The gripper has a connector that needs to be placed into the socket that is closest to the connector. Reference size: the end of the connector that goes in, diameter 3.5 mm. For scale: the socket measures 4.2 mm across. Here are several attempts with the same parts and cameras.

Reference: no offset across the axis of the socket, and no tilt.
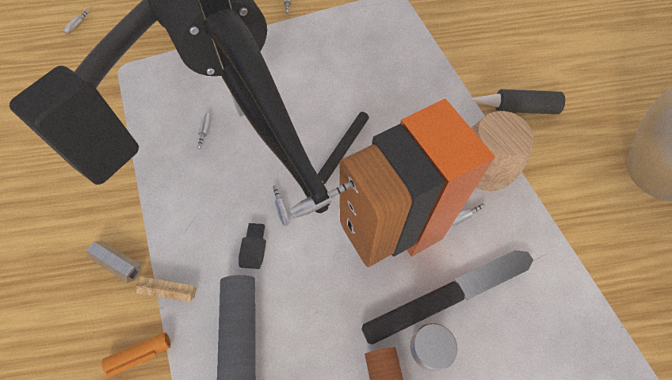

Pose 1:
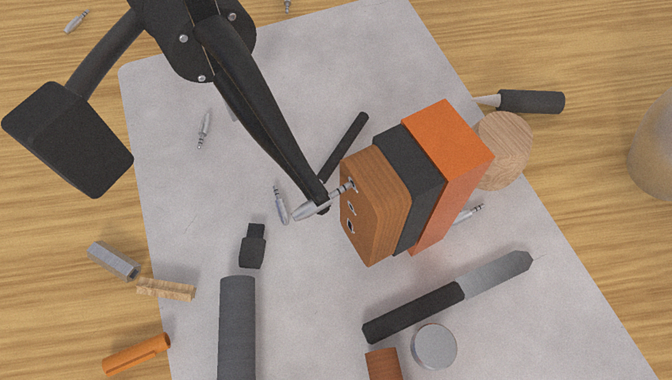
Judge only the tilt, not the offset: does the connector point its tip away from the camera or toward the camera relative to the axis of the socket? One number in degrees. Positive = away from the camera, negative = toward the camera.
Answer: 1
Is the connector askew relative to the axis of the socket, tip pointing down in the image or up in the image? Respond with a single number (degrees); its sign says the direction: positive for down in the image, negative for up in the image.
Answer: -3
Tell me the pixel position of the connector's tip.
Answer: [351, 183]

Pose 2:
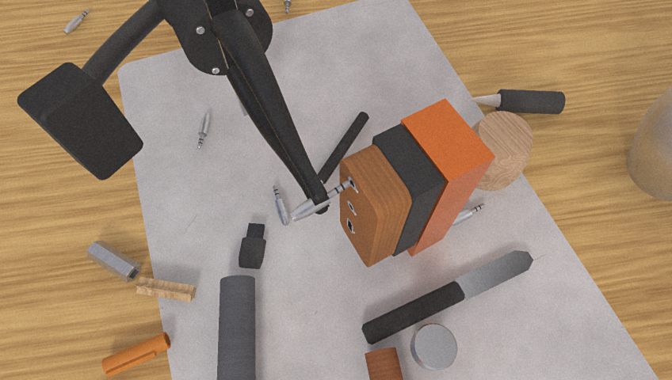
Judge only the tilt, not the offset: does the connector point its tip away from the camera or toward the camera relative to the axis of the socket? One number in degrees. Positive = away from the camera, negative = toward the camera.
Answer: -4
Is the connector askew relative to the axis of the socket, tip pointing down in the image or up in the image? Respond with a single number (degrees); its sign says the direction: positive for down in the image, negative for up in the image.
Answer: -4
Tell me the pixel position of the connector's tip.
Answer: [350, 182]

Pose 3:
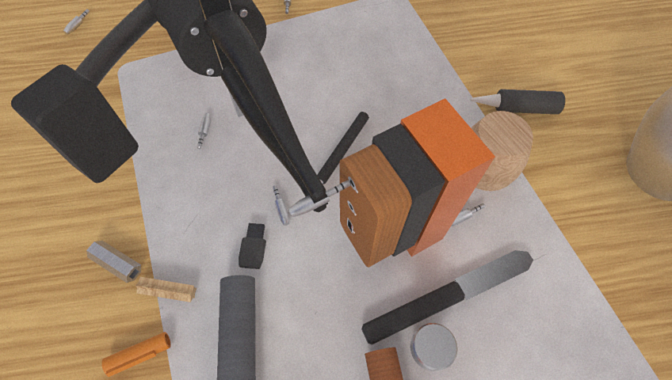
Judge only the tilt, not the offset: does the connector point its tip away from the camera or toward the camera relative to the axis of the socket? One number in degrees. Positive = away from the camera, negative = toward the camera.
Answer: -1
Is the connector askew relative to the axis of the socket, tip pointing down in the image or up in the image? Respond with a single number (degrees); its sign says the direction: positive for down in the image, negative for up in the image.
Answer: 0
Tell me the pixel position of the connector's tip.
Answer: [349, 182]

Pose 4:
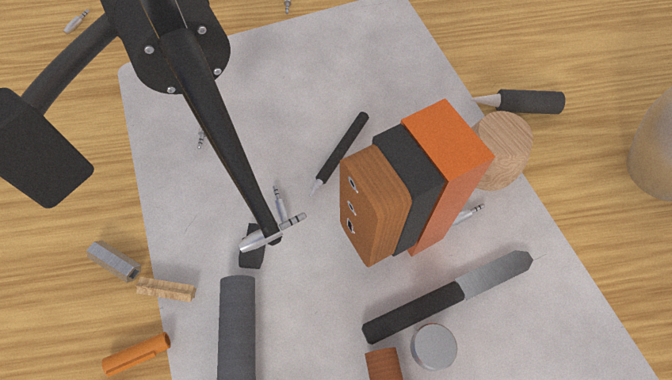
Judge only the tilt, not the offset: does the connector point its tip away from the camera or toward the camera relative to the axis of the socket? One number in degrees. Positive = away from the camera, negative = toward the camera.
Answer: 0
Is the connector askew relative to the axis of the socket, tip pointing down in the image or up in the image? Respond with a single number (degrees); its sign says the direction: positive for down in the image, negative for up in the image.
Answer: 0
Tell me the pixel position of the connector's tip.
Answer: [305, 214]

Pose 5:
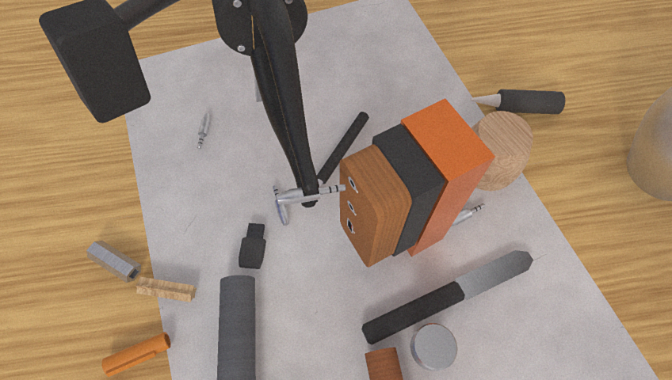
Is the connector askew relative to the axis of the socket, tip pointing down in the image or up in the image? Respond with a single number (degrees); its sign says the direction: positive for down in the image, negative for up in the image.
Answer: 16
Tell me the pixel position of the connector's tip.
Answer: [345, 187]

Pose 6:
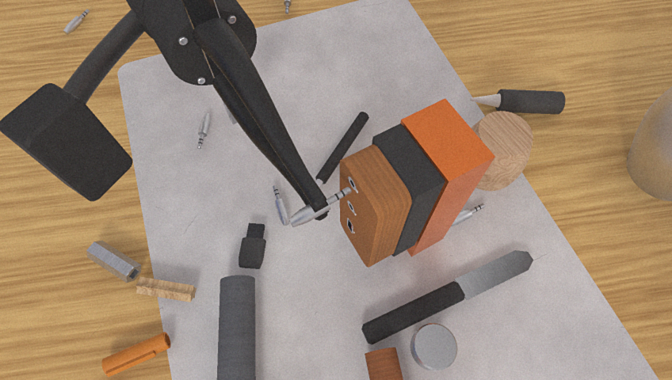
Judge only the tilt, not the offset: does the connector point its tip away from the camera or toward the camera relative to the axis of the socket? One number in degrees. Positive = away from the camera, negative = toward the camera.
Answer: 0
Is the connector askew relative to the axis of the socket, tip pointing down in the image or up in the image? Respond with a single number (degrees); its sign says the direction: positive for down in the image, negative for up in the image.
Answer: -3
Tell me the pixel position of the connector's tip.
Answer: [350, 189]
